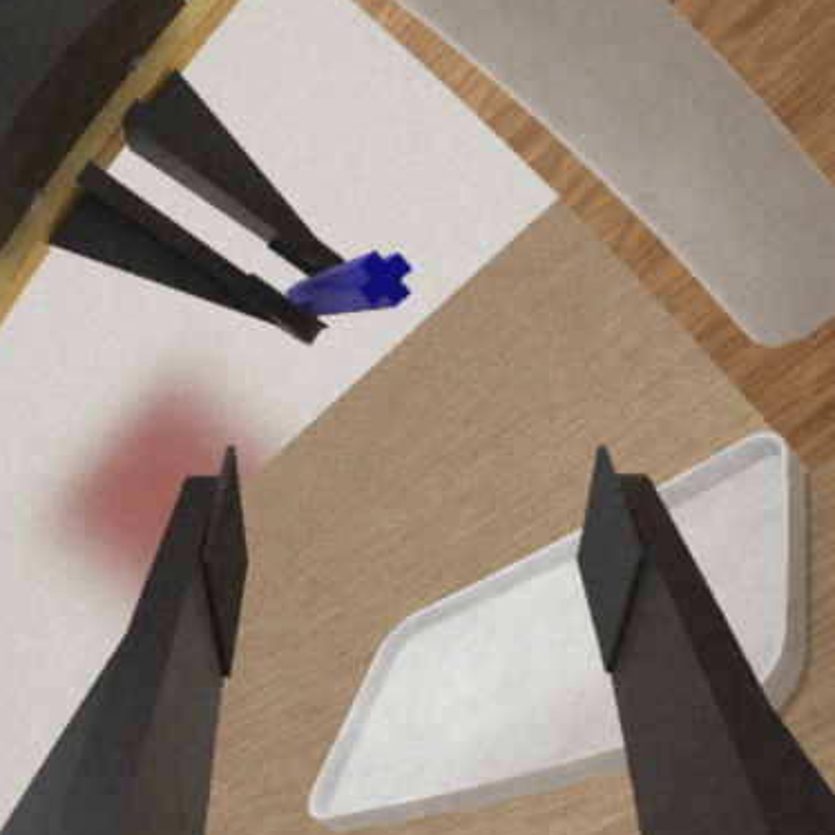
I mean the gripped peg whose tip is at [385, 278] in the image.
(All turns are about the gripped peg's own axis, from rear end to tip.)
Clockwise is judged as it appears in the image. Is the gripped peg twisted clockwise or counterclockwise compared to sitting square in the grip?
clockwise
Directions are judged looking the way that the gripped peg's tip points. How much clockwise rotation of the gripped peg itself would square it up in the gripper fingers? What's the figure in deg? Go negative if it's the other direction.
+13
